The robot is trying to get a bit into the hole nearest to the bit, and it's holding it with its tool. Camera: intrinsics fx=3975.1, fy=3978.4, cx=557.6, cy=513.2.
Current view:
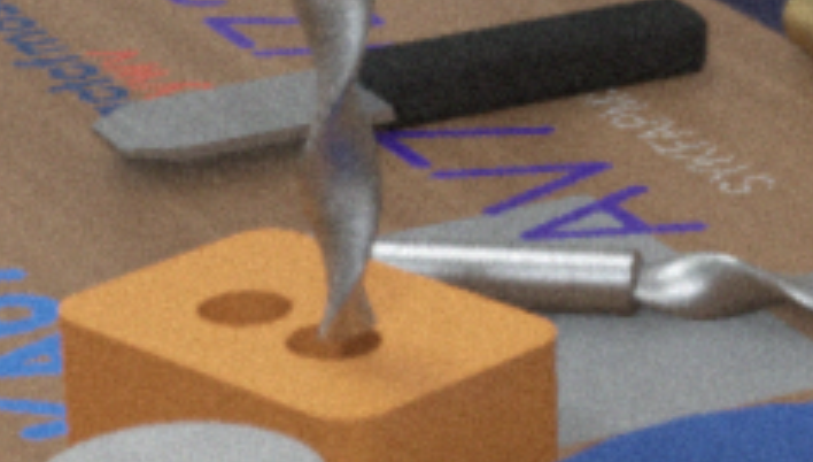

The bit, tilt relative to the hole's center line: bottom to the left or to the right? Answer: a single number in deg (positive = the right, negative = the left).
0

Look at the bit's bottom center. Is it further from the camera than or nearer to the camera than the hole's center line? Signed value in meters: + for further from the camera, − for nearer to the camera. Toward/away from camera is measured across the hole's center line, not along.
-0.0035

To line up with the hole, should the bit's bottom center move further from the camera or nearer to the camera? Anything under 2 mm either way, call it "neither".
further

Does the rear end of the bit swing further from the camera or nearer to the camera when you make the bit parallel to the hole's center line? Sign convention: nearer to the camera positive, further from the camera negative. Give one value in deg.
0

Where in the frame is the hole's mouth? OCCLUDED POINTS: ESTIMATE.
(333, 341)

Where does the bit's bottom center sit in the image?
(346, 329)

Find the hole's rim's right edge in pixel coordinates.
(382, 339)

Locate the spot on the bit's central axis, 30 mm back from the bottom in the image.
(336, 83)

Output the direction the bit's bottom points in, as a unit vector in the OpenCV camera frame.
[0.02, 0.90, 0.43]

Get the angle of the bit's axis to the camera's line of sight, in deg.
67°

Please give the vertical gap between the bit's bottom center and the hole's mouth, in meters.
0.0028 m

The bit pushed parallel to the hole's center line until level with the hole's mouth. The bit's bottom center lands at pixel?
(347, 352)
